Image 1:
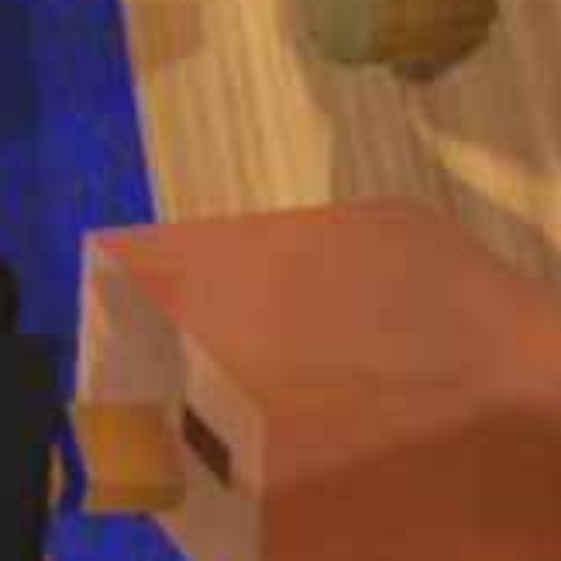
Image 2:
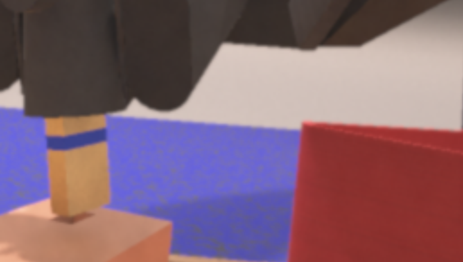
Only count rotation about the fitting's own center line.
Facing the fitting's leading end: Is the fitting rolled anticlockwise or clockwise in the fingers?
Anticlockwise
